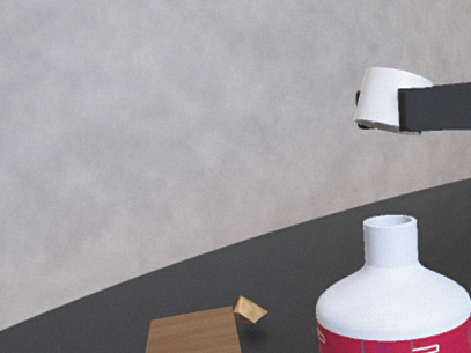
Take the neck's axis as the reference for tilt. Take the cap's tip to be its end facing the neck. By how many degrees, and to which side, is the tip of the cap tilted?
15.0° to the left

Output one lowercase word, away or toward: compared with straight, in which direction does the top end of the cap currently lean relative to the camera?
away

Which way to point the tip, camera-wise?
Away from the camera.
